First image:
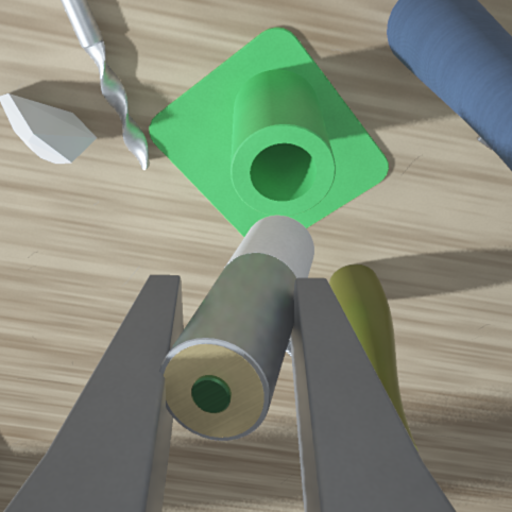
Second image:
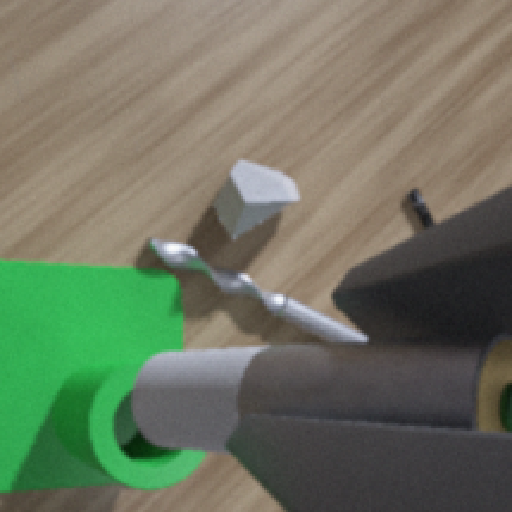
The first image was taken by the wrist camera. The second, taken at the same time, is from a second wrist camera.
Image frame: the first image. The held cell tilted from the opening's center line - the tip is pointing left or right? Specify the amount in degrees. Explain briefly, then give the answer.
Tip at (279, 248)
50 mm back along its center line: (234, 344)
If it were straight, that would be at (292, 406)
The difference has a component of 50.0 px left
At about 5.42 px/mm, that's 50.0 / 5.42 = 9.2 mm
Its back end leans asin(9.2 / 50) = 11° that way, so its tip points right
Answer: 11° right
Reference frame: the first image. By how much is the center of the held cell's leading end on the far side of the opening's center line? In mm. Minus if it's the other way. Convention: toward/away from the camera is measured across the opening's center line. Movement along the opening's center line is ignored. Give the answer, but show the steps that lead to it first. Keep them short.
The first image: tip at (279, 248), opening at (283, 173)
The second image: tip at (168, 399), opening at (153, 424)
Let g be the gap along the axis, d the offset away from the first image's camera, and s the offset to the right in the first image
s ≈ -2.9 mm
In the first image it looks 19.4 mm out along the axis: 0.49 g + 0.87 d + 0.02 s = 19.4
In the second image it looks 1.9 mm out along the axis: 0.32 g - 0.9 d - 0.3 s = 1.9
Solving: g = 25.6 mm, d = 8.0 mm
Answer: 8.0
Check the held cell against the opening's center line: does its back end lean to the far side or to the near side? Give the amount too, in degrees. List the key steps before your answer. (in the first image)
Tip at (279, 248)
50 mm back along its center line: (234, 344)
If it were straight, that would be at (292, 406)
The difference has a component of 53.9 px to the near side
At about 3.8 px/mm, that's 53.9 / 3.8 = 14.2 mm
Its back end leans asin(14.2 / 50) = 16° that way, so its tip points to the far side
Answer: 16° to the near side
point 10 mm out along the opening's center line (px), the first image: (284, 190)
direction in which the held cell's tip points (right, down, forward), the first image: [0.22, -0.26, 0.94]
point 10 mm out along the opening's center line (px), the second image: (167, 427)
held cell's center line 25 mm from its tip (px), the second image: (264, 402)
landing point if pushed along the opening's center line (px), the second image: (131, 396)
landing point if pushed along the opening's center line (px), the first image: (275, 197)
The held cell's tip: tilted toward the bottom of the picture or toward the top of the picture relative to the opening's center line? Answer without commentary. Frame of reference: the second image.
down
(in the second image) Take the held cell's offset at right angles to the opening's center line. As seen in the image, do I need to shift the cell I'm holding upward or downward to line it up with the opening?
downward
